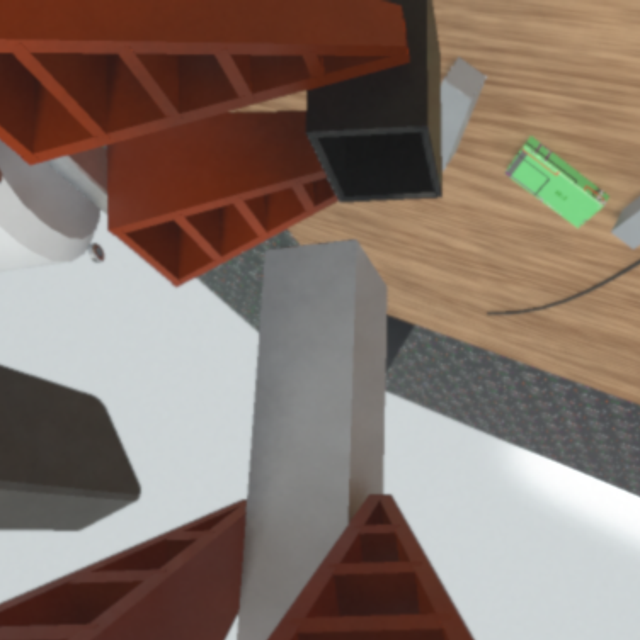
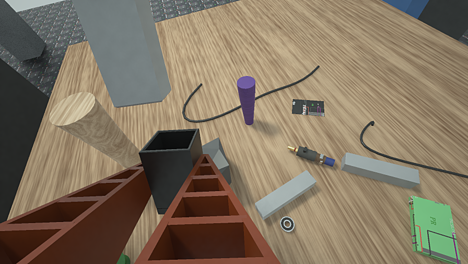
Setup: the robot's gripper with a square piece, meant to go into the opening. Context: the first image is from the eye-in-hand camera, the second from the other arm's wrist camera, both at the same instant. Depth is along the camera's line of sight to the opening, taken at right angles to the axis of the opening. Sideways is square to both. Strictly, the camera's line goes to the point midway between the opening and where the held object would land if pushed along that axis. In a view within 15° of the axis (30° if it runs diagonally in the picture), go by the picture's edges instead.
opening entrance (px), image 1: (379, 169)
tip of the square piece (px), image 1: (329, 266)
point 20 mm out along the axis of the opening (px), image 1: (379, 247)
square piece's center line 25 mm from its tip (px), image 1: (325, 373)
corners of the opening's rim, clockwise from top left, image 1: (316, 139), (420, 133), (434, 194), (344, 199)
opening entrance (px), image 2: (171, 138)
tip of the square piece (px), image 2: (146, 99)
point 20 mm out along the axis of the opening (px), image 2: (163, 104)
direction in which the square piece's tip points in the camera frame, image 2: [0.11, 0.89, 0.44]
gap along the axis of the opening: 26 mm
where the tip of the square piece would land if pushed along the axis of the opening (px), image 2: (159, 148)
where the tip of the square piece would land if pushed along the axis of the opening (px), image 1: (332, 161)
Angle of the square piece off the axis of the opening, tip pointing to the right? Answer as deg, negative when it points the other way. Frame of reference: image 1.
0.8
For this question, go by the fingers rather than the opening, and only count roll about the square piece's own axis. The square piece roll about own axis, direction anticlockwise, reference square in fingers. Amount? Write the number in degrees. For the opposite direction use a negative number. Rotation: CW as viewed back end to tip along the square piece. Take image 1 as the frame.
6.3
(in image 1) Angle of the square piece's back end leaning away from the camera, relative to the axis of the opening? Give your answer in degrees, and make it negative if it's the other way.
-2.7
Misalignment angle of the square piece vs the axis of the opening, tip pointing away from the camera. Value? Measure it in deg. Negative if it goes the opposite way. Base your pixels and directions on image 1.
2.7
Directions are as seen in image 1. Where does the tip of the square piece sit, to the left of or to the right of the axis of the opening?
left
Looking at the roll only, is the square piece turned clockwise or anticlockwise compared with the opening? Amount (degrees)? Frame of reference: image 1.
6.3 deg anticlockwise
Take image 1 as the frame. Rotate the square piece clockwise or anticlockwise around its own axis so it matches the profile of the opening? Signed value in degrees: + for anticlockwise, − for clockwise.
-6.3
